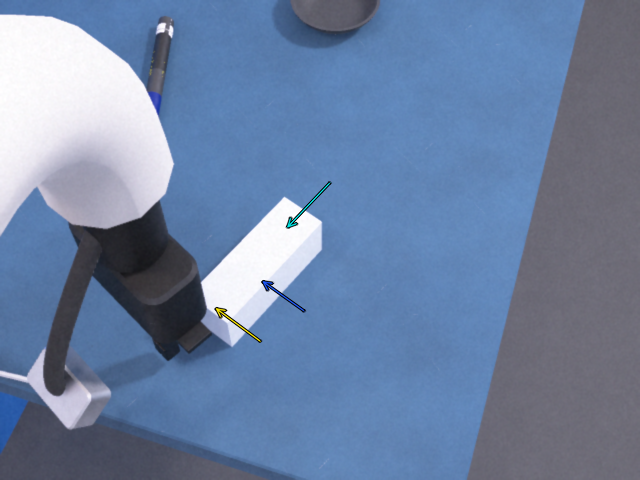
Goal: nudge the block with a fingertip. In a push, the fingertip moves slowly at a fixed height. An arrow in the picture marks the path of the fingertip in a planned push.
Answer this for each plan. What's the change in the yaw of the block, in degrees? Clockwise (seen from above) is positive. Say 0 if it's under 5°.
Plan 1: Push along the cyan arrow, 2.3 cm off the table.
0
